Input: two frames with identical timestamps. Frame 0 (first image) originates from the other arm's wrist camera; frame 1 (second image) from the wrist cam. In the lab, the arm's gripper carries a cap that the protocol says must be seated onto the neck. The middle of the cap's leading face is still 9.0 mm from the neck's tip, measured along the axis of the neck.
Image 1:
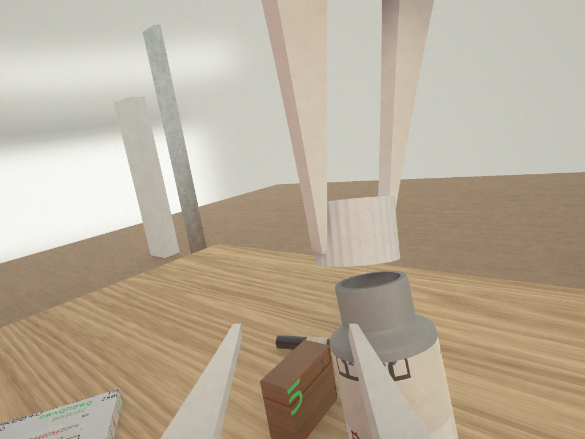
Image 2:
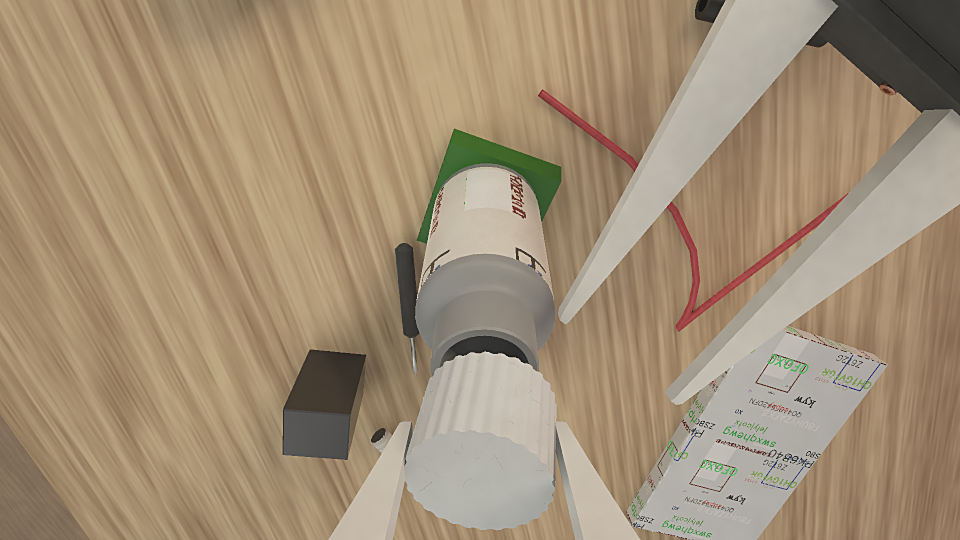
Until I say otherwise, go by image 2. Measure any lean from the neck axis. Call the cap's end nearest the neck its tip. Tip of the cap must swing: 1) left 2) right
1

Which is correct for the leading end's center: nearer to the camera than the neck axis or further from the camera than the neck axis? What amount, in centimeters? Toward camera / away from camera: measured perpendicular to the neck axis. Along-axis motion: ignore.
0.4 cm further

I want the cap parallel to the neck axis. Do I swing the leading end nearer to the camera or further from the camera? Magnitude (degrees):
1.9 degrees nearer

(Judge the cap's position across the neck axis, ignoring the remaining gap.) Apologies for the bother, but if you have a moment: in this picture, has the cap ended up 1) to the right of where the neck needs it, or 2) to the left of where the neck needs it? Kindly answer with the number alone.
1
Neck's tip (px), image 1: (370, 279)
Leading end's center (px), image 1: (357, 260)
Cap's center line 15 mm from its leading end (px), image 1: (354, 227)
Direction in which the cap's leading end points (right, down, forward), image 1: [0.09, 1.00, -0.02]
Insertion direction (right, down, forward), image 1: [0.20, 0.98, 0.02]
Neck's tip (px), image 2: (484, 369)
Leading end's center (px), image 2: (490, 402)
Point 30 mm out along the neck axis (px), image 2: (483, 454)
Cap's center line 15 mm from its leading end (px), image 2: (483, 443)
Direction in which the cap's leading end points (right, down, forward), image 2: [0.13, -0.52, 0.84]
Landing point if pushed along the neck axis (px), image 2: (490, 379)
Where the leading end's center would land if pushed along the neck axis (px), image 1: (361, 280)

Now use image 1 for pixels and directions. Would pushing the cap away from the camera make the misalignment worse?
Yes

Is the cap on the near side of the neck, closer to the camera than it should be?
No

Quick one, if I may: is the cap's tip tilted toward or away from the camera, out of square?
Toward
